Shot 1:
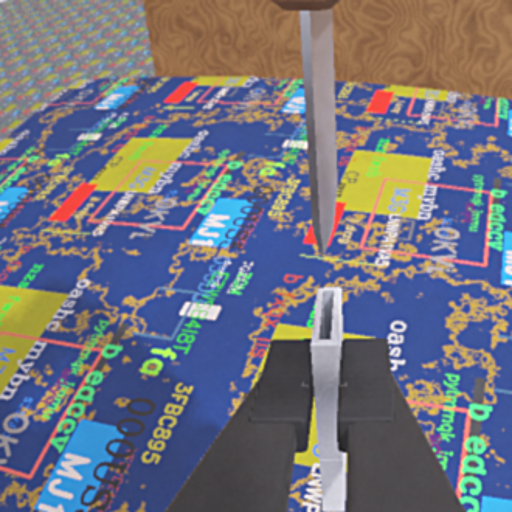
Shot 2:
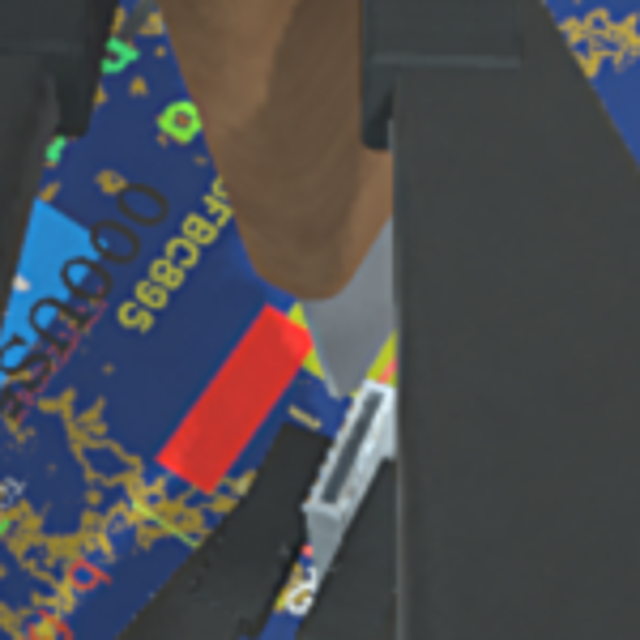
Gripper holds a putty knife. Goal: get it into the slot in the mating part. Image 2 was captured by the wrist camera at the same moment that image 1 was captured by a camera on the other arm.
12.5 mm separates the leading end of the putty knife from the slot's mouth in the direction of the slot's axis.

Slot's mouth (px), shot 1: [326, 313]
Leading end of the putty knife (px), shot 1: [327, 240]
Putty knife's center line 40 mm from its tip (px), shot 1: [318, 50]
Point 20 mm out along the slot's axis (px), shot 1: [323, 222]
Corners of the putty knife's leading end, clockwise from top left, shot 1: [330, 227], [333, 227], [324, 255], [320, 255]
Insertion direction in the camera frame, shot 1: [0.00, 0.80, 0.60]
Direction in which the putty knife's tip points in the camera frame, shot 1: [0.00, 0.70, 0.72]
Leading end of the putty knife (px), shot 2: [373, 359]
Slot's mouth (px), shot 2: [352, 446]
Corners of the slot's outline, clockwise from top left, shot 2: [370, 387], [385, 393], [334, 506], [318, 500]
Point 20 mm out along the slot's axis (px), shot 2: [348, 382]
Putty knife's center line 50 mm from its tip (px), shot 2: [337, 209]
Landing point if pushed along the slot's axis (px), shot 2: [375, 399]
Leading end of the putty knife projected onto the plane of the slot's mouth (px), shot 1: [329, 293]
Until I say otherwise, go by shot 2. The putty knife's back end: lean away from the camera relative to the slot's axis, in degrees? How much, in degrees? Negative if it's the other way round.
-8
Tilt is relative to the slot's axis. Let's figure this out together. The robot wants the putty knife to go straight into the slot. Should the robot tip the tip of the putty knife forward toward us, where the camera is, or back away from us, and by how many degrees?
Forward toward us, 8 degrees.
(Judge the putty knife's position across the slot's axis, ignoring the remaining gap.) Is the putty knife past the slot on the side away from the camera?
Yes
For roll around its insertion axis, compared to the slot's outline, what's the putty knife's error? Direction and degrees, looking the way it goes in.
Clockwise 8°
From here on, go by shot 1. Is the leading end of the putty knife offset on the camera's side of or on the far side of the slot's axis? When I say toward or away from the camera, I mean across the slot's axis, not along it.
Far side
